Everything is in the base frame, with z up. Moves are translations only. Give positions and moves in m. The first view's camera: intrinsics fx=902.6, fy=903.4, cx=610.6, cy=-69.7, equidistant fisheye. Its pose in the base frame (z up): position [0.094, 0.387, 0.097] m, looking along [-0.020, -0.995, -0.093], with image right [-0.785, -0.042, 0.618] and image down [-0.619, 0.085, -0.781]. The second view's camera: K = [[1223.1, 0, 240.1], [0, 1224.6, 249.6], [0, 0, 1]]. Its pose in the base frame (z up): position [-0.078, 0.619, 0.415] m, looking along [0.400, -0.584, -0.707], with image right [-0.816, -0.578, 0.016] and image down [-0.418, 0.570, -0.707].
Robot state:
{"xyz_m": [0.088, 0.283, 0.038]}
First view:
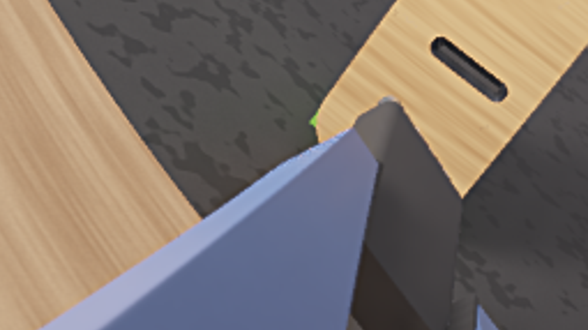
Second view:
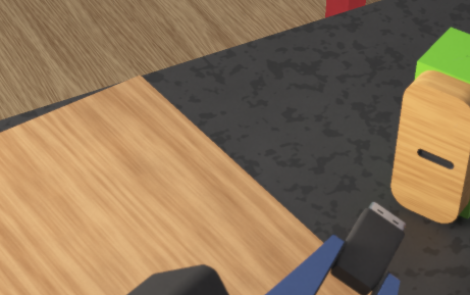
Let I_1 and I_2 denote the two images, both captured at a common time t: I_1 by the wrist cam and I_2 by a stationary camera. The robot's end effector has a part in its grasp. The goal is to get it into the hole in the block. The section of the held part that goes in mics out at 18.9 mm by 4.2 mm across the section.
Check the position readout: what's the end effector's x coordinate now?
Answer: 0.088
